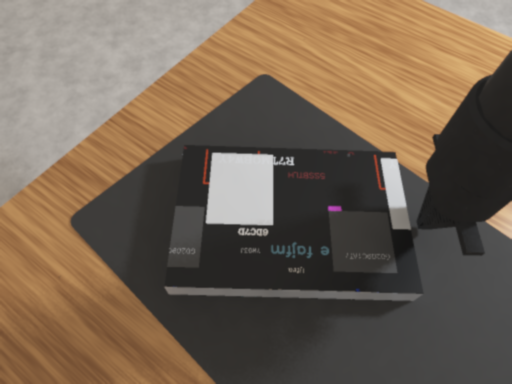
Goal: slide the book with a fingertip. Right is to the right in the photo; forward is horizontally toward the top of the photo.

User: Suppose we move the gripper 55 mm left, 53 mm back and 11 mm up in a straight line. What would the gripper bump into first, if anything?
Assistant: The book
